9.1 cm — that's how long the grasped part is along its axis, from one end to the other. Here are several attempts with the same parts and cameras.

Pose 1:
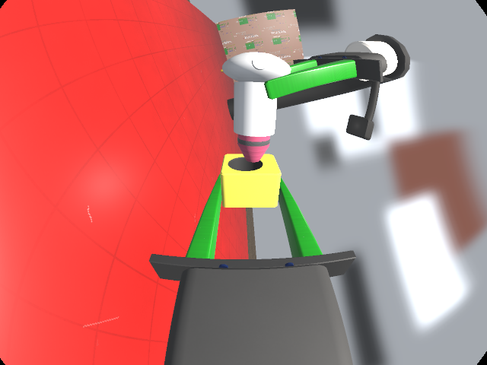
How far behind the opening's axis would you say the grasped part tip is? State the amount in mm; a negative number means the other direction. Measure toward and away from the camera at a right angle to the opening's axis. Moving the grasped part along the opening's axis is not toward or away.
5.1

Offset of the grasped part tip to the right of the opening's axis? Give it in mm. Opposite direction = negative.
6.5
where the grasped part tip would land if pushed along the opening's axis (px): (252, 161)
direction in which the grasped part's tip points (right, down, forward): [-0.02, 0.86, 0.50]
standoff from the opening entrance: 2.0 mm

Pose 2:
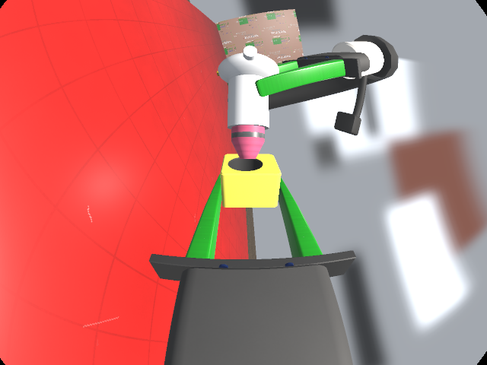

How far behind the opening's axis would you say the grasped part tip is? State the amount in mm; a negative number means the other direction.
-6.1

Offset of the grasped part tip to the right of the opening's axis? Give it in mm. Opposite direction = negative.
1.8
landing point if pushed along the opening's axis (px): (247, 166)
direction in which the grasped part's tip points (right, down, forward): [-0.01, 0.99, 0.14]
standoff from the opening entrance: 7.0 mm

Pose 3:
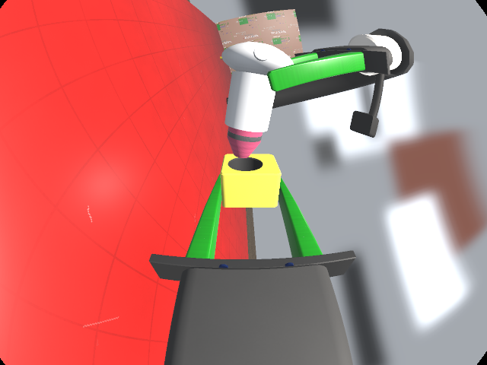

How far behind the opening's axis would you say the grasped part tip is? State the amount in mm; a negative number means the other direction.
-1.9

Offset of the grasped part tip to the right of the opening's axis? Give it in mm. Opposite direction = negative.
-3.8
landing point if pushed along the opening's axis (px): (241, 164)
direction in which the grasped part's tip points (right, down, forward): [-0.16, 0.84, 0.52]
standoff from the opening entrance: 8.8 mm

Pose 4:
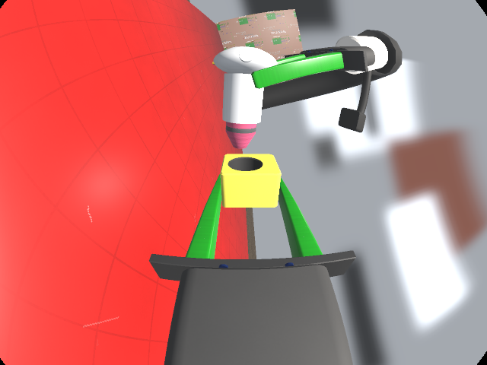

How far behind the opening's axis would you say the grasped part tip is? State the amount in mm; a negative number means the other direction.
19.3

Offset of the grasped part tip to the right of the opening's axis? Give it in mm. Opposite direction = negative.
-5.3
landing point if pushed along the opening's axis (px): (239, 155)
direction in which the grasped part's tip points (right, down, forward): [-0.06, 0.85, 0.52]
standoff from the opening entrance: 9.5 mm
